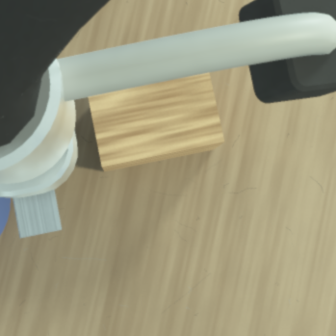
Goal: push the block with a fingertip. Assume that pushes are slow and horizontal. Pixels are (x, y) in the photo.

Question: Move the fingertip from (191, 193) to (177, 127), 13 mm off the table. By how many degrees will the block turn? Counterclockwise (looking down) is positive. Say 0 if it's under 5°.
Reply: 24
